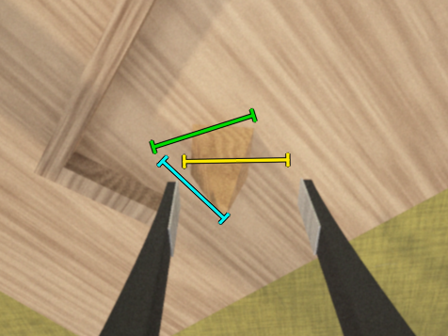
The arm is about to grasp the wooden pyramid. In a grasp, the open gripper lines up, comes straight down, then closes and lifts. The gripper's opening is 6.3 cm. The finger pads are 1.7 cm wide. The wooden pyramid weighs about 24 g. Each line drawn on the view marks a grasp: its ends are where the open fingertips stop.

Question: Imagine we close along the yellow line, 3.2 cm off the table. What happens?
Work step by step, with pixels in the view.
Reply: Open fingertips: (184, 161) and (287, 159)
Way in: clear.
The fingers overlap it by 1.9 cm from their tips.
Width at the pads: 2.2 cm
Once gripped, the pads press on it about 20° from head-on.
Weight: about 24 g
Center of mass: (221, 165), 0.8 cm horizontally from the middle of where it's gripped
The pads can hold that.
Answer: It's held firmly, and lifts cleanly.
